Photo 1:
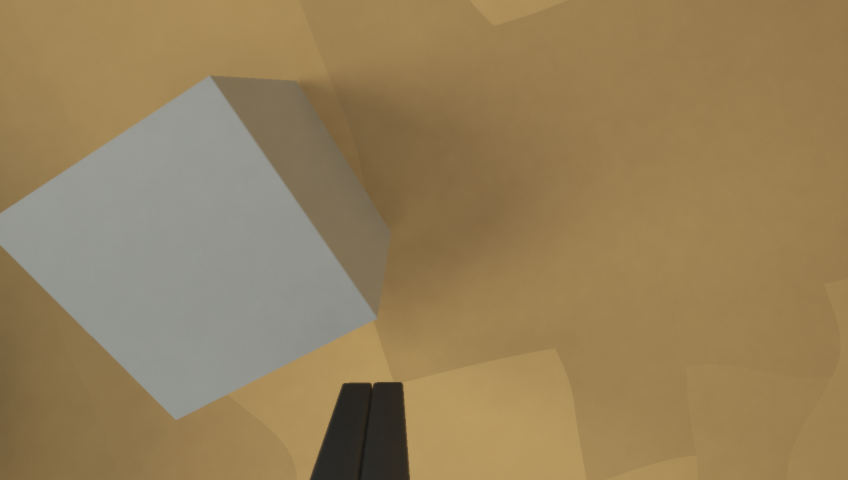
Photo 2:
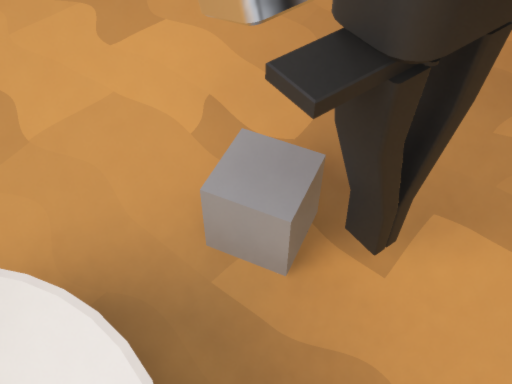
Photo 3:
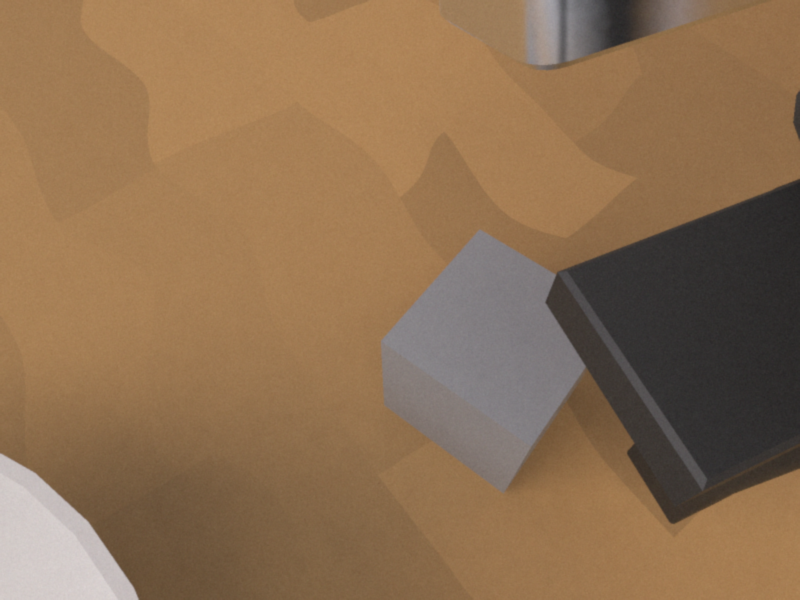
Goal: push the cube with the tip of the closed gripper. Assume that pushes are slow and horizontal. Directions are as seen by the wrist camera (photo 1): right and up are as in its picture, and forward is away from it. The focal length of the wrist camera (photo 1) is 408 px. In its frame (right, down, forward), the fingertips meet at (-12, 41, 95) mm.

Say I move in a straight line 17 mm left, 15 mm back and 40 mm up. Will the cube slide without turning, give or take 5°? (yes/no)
no

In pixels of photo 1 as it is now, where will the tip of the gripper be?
(275, 242)

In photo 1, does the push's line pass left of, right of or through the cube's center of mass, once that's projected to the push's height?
Right of it

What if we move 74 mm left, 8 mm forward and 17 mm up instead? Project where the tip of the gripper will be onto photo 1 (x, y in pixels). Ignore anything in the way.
(86, 334)
